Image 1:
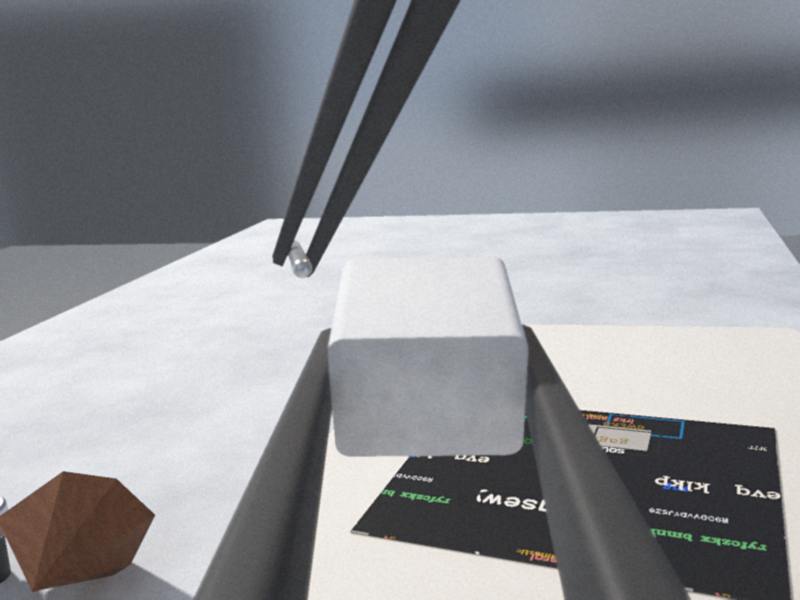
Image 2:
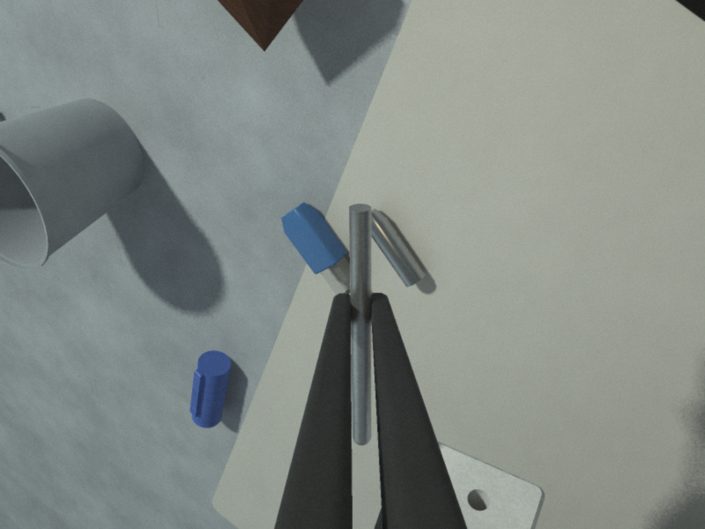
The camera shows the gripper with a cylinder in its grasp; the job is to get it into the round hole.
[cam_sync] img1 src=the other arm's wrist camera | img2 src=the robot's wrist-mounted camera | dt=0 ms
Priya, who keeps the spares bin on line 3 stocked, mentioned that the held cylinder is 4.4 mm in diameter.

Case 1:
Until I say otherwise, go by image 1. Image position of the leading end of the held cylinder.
(302, 269)
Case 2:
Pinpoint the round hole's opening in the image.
(435, 314)
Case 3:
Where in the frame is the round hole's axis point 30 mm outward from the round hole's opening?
(431, 257)
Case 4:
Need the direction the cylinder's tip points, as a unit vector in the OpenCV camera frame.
[0.17, 0.15, -0.97]
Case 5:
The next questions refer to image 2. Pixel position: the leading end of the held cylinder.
(361, 443)
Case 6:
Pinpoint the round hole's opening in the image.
(478, 499)
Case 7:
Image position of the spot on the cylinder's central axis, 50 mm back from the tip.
(360, 248)
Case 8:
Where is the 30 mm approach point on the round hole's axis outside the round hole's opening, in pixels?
(500, 435)
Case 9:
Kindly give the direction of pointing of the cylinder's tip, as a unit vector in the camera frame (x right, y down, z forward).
[0.01, 0.90, 0.44]
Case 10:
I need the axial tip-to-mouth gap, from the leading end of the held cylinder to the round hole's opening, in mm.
12.0 mm
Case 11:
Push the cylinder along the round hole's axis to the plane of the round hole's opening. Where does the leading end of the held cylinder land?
(360, 467)
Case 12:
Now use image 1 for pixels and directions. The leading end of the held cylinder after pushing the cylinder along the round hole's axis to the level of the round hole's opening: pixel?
(295, 293)
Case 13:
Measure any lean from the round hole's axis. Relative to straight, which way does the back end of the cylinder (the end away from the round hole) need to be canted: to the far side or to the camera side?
Camera side
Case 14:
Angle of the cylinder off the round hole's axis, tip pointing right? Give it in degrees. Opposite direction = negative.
8
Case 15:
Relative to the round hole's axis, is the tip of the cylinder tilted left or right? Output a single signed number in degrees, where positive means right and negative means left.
8
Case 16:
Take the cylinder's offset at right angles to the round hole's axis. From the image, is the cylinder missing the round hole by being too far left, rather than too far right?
Yes
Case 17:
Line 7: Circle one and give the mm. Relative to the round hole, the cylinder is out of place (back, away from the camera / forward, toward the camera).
Forward, toward the camera, 1.2 mm
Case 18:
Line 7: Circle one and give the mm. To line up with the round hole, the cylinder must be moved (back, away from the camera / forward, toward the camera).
Back, away from the camera, 1.2 mm
